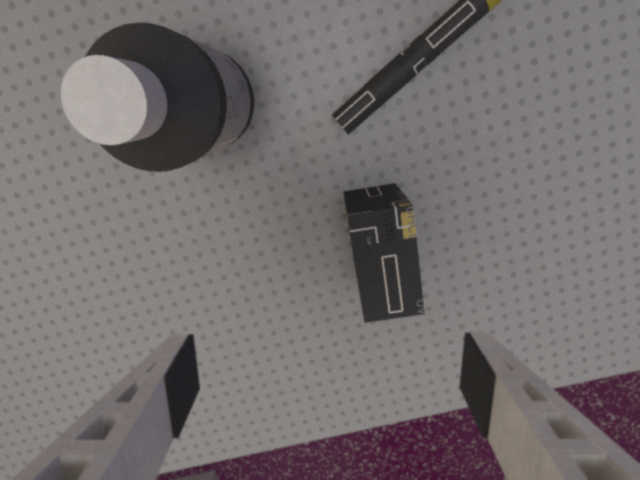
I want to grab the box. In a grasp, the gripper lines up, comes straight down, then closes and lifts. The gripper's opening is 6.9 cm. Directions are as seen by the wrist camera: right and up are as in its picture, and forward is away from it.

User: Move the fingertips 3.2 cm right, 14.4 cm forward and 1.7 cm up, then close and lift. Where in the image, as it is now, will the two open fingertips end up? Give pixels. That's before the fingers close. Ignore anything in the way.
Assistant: (318, 265) and (434, 264)

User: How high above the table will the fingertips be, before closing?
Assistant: 3.4 cm

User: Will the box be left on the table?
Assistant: No.

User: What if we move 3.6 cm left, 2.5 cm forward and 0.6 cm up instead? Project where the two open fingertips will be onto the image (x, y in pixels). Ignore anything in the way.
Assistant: (107, 320) and (322, 318)

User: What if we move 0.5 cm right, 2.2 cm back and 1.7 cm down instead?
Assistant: (193, 470) and (520, 470)
